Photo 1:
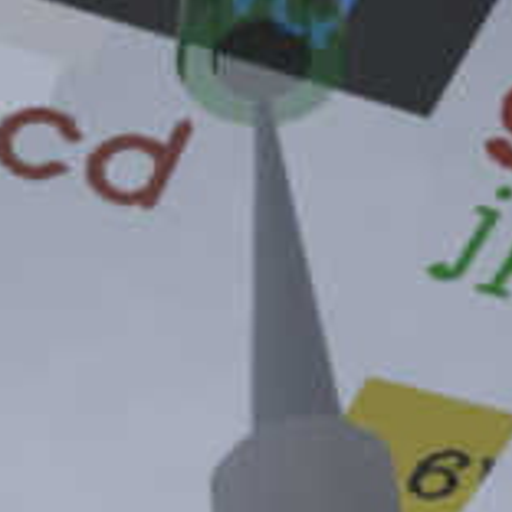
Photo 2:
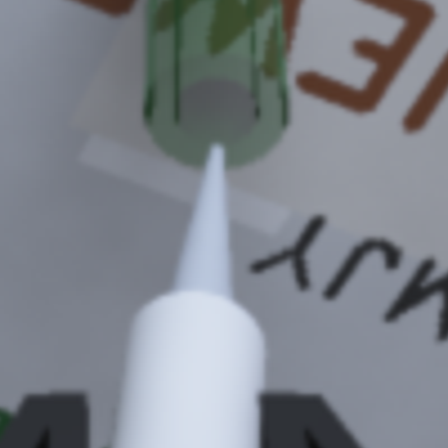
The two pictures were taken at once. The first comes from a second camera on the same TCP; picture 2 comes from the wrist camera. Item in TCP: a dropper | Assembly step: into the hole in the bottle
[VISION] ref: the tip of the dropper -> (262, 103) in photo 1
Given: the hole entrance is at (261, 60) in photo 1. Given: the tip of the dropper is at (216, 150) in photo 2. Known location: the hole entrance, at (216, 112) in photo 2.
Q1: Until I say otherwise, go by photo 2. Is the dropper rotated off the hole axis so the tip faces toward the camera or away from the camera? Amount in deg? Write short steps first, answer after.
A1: If it were straight, the dropper would be seen about 37° from end-on
It's seen about 31° from end-on
Its back end leans 37 - 31 = 6° toward the camera, so its tip points away from the camera
Final answer: away, 6°
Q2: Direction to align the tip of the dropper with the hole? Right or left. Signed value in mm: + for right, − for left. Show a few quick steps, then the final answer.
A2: Tip at (216, 150), hole at (216, 112)
Gap along the axis ≈ 5.8 mm
Pushed straight in, it lands at (215, 114)
Its miss has a component of 0.9 px left
Scale that way ≈ 10.4 px/mm
Offset = 0.9 / 10.4 = 0.1 mm
Final answer: 0.1
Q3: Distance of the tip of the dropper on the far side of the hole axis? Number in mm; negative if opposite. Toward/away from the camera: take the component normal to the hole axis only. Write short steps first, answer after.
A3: Photo 2: tip at (216, 150), hole at (216, 112)
Photo 1: tip at (262, 103), hole at (261, 60)
Let g be the gap along the axis, d the offset away from photo 2's camera, and s the offset to the right in photo 2
s ≈ -0.1 mm
In photo 2 it looks 3.6 mm out along the axis: 0.59 g + 0.81 d = 3.6
In photo 1 it looks 3.4 mm out along the axis: 0.61 g - 0.79 d + 0.07 s = 3.4
Solving: g = 5.8 mm, d = 0.2 mm
Final answer: 0.2
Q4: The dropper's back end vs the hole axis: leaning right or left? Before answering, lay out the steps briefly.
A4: Tip at (216, 150)
30 mm back along its center line: (196, 342)
If it were straight, that would be at (222, 375)
The difference has a component of 25.4 px left
At about 12.49 px/mm, that's 25.4 / 12.49 = 2.0 mm
Its back end leans asin(2.0 / 30) = 4° that way, so its tip points right
Final answer: left
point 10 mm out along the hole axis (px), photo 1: (261, 142)
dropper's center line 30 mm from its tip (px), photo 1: (301, 463)
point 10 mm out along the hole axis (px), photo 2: (218, 176)
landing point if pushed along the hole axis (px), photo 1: (262, 57)
